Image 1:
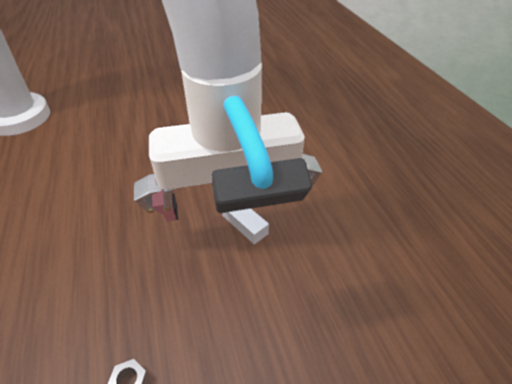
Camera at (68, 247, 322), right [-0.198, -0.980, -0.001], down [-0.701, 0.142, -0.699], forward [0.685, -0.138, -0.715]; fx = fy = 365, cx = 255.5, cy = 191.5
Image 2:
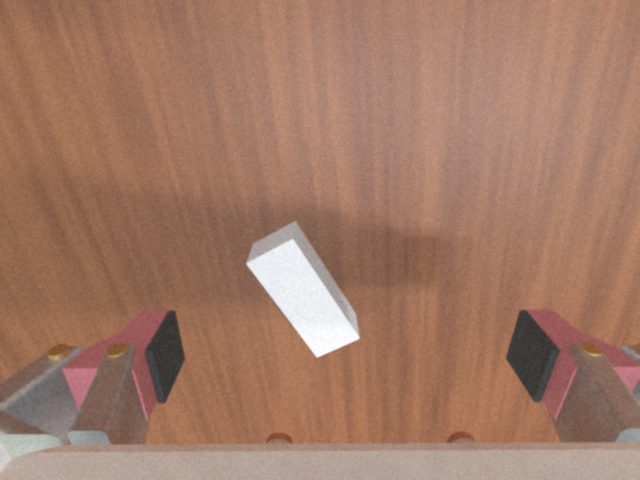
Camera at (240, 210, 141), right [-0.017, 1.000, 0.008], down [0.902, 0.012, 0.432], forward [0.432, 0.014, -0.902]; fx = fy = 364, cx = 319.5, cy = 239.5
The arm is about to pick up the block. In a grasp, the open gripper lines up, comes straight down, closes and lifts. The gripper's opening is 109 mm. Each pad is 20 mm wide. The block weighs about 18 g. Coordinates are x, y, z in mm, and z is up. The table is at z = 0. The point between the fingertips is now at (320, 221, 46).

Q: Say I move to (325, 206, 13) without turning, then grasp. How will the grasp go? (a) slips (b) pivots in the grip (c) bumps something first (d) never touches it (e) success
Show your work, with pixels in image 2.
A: Open fingertips: (172, 292) and (434, 291)
Their height above the table: 13 mm
Way in: clear.
The fingers overlap it by 4 mm from their tips.
Width at the pads: 34 mm
Once gripped, the pads press on it head-on.
Weight: about 18 g
Center of mass: (306, 291), 3 mm horizontally from the middle of where it's gripped
The pads can hold that.
Answer: e
